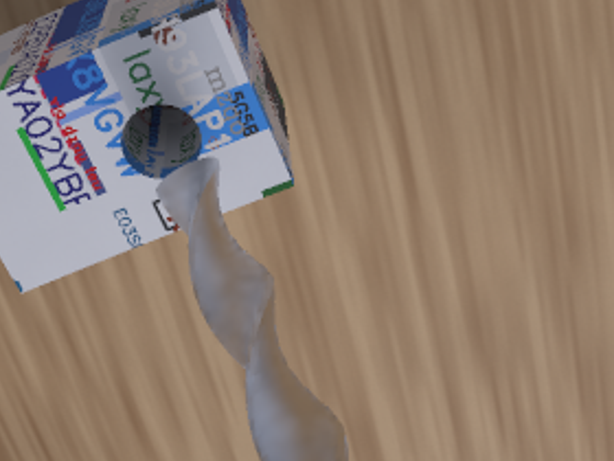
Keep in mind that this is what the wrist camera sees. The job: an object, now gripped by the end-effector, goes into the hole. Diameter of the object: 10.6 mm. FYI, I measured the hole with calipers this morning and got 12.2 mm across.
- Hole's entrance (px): (161, 142)
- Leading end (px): (187, 177)
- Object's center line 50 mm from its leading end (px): (296, 431)
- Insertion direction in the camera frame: [-0.17, -0.56, 0.81]
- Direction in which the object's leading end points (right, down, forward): [-0.40, -0.69, 0.60]
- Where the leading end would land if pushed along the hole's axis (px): (188, 162)
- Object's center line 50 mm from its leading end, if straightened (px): (178, 375)
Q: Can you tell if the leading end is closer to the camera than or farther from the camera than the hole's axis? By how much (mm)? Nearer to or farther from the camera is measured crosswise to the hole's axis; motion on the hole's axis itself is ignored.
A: Farther, 3.0 mm
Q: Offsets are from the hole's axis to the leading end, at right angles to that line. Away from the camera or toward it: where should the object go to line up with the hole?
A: Toward it
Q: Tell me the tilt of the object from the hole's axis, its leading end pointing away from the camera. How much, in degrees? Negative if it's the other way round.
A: -11
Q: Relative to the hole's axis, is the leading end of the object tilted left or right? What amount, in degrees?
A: Left, 17°
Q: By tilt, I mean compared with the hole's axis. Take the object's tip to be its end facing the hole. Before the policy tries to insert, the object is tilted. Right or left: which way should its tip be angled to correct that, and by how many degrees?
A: Right, 17 degrees
